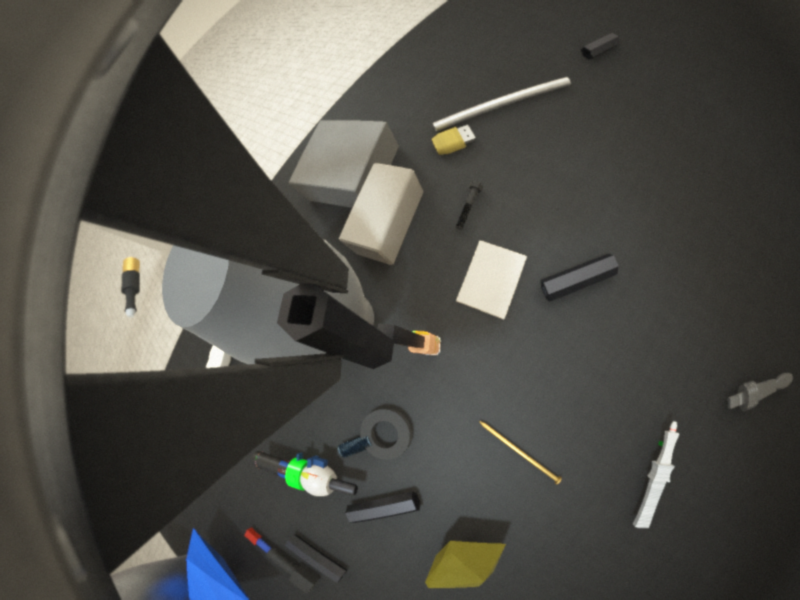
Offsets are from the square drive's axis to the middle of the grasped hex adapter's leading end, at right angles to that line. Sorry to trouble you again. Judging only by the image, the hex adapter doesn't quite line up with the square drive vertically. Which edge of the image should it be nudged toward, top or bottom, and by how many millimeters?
Top, 7 mm

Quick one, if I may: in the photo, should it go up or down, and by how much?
Up, 7 mm

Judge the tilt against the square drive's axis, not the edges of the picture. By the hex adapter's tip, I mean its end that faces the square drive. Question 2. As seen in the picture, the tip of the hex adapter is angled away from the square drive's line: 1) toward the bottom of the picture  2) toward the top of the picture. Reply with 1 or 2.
1

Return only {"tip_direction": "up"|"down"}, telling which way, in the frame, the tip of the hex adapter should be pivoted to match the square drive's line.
{"tip_direction": "up"}

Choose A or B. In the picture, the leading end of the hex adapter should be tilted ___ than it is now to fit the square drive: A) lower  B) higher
B
